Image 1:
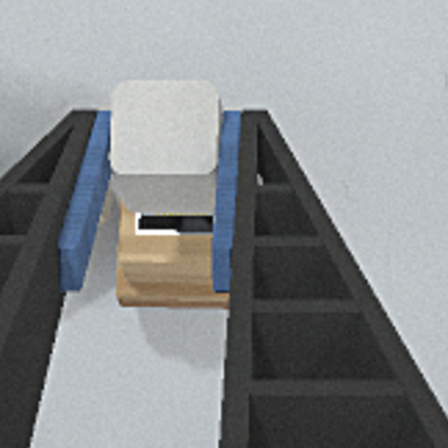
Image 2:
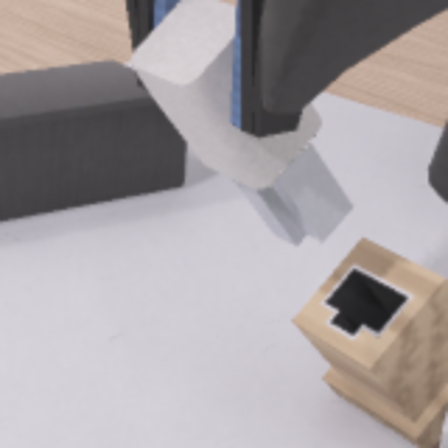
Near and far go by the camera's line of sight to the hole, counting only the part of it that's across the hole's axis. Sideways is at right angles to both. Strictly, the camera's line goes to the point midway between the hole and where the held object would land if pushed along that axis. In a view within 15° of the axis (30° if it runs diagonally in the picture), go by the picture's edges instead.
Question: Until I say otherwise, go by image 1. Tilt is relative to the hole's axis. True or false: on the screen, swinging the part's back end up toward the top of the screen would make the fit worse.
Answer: False
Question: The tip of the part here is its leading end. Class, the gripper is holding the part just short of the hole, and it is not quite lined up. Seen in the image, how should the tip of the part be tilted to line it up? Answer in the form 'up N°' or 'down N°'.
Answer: down 2°
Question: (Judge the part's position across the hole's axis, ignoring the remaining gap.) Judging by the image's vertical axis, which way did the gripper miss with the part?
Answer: Down
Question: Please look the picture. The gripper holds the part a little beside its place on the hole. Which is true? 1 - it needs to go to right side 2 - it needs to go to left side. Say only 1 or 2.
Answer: 2
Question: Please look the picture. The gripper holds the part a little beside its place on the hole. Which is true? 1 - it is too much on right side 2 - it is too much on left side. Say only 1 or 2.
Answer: 1
